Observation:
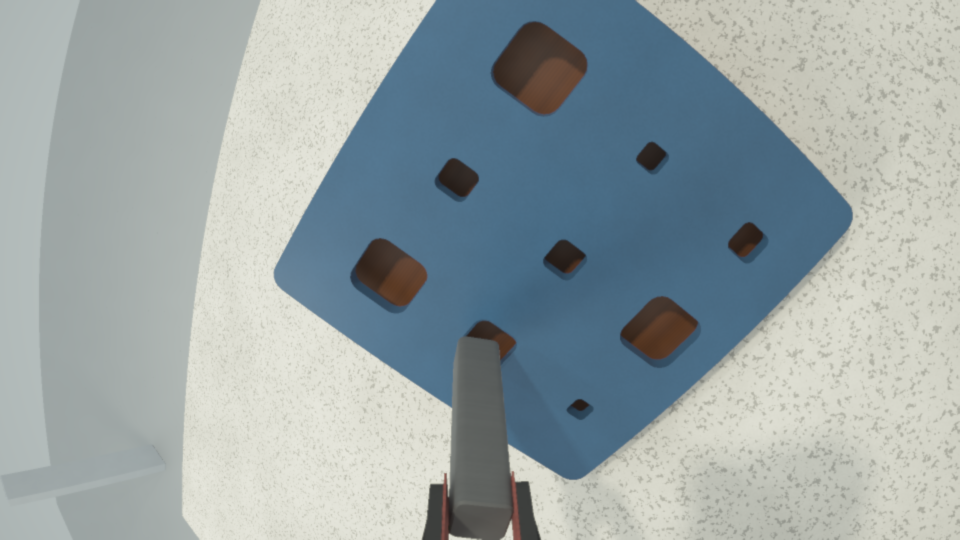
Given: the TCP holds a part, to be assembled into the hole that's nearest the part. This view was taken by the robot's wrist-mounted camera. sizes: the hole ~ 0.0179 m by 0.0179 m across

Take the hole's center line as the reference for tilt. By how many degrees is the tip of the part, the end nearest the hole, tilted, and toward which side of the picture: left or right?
10° to the left

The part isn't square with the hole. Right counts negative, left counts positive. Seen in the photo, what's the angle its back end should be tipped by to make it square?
10°

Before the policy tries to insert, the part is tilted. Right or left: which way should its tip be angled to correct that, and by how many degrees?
Right, 10 degrees

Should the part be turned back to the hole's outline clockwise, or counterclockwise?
clockwise

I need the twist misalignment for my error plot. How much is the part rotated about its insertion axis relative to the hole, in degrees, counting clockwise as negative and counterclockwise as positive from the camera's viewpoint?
25°

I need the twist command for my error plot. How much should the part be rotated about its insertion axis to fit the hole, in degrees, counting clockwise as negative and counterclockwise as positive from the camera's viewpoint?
-25°

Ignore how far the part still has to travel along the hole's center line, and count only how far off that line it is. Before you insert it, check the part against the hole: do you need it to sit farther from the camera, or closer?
Farther

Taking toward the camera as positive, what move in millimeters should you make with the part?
-3.0 mm

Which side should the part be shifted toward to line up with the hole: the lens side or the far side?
the far side

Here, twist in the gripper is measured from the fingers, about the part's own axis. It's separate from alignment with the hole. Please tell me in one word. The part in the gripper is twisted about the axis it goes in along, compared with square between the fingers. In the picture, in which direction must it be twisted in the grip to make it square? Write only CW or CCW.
CCW

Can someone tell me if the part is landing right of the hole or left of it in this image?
It's landing left of it.

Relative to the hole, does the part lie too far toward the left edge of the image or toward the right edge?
It lies too far toward the left edge.
